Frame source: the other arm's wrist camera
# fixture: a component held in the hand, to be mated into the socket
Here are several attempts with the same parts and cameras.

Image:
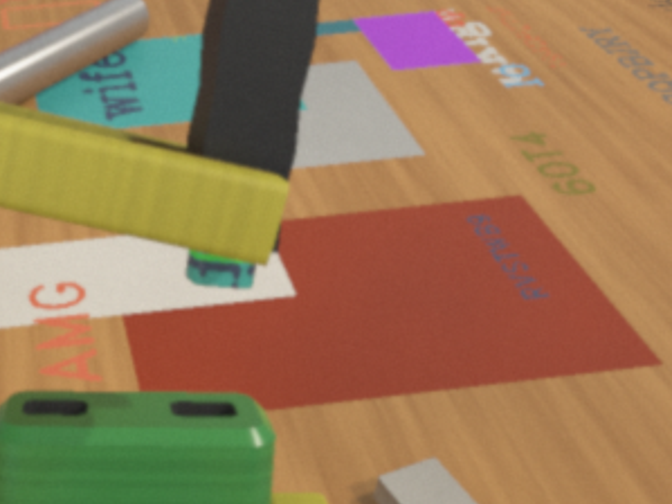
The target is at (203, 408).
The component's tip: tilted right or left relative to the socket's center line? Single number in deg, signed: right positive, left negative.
-6
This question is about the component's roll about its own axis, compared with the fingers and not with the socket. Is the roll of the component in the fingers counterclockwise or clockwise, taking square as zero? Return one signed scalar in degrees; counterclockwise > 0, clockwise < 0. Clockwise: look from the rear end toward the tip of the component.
+10
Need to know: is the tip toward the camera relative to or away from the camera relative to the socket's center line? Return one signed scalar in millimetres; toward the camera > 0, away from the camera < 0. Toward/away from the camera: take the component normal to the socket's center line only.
+1.4
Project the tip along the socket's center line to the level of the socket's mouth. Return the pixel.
(211, 413)

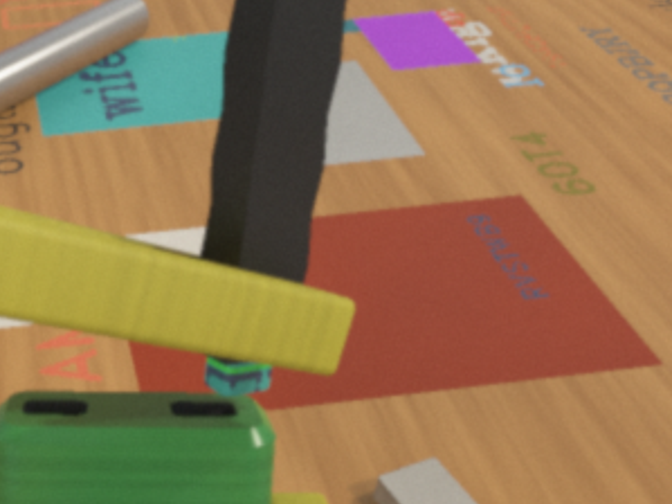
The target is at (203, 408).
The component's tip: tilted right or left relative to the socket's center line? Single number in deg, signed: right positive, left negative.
-4
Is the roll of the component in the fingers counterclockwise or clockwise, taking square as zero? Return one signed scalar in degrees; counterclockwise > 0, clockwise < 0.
+1
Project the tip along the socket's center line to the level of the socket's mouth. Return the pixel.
(235, 409)

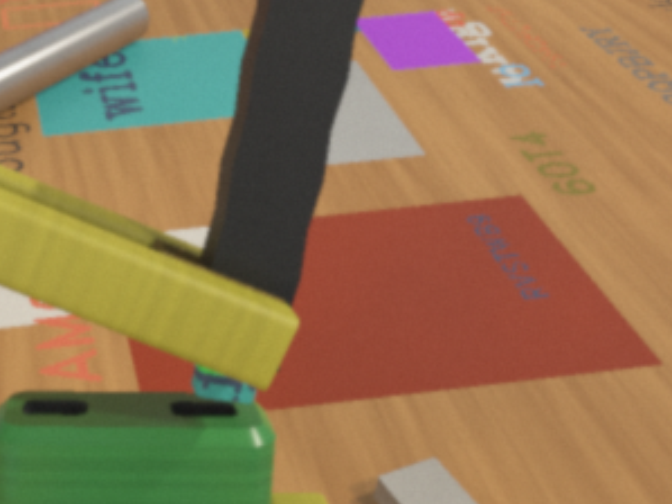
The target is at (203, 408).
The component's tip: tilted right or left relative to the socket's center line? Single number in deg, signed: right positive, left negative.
-9
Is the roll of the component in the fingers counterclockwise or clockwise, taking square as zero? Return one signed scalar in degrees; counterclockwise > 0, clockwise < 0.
+4
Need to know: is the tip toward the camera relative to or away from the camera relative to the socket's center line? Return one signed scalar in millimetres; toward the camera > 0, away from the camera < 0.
+0.1
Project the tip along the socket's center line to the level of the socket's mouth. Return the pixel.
(220, 410)

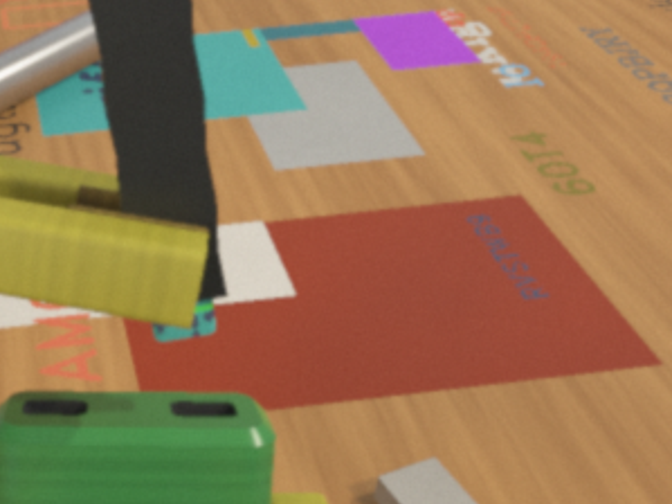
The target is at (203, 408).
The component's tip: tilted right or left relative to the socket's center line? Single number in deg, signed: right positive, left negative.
+9
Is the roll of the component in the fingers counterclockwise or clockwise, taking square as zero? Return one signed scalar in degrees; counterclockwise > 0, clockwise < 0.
+9
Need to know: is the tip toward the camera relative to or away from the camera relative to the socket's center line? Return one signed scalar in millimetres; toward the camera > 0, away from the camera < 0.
+1.3
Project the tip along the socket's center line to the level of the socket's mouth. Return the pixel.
(181, 411)

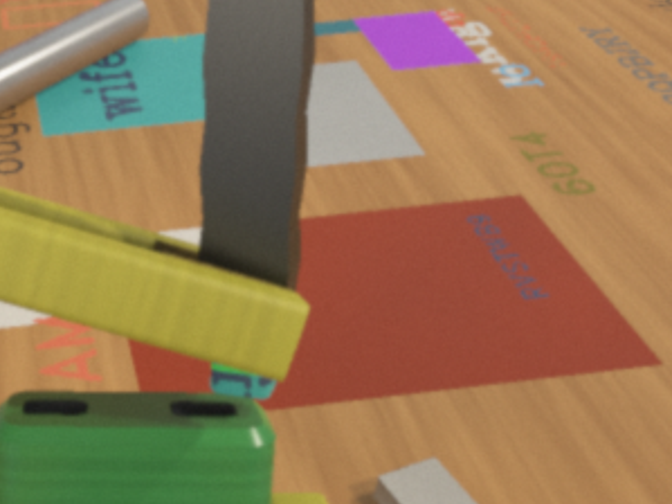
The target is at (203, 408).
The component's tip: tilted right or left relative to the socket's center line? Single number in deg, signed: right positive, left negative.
+1
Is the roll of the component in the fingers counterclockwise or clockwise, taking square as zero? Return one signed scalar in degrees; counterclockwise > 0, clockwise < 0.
-22
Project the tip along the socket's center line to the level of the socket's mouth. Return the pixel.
(241, 410)

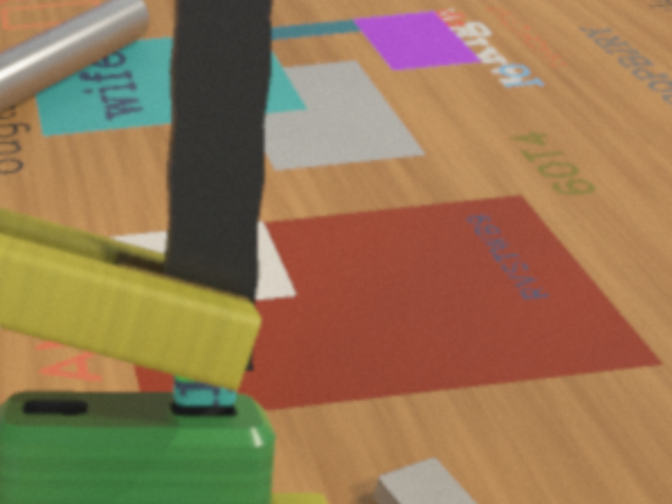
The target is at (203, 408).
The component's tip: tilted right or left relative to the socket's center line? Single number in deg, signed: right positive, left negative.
0
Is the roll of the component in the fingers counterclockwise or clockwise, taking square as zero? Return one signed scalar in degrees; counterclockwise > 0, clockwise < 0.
0
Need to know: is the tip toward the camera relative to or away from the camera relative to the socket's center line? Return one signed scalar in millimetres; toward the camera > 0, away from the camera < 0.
0.0
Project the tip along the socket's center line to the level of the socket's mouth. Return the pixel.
(203, 408)

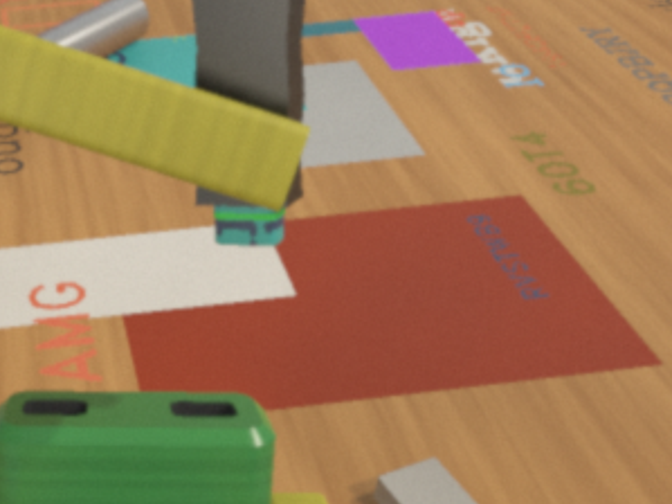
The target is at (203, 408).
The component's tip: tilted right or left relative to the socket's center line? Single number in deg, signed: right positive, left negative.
+3
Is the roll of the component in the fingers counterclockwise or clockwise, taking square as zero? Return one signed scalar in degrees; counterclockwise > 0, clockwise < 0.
-22
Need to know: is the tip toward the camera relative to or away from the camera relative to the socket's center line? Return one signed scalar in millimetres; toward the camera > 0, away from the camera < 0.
+0.8
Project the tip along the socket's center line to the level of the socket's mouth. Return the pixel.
(239, 413)

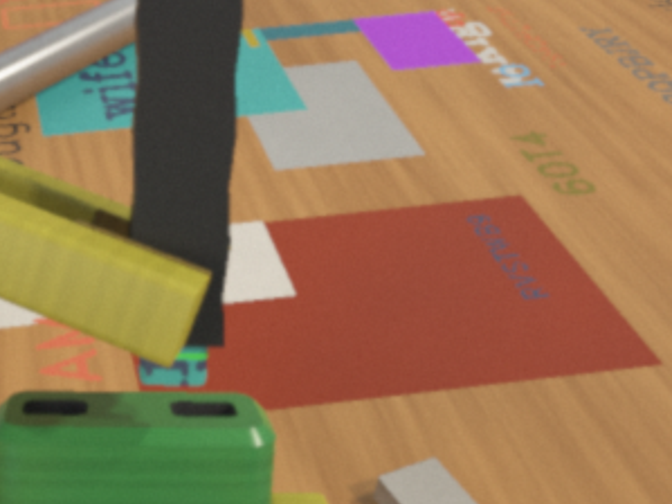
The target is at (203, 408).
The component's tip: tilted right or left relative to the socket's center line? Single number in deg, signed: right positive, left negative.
0
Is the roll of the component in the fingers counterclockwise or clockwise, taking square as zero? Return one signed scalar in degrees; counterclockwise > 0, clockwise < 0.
+15
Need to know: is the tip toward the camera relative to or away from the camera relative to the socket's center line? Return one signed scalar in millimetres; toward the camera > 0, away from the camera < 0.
+10.0
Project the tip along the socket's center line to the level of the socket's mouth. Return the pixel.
(169, 434)
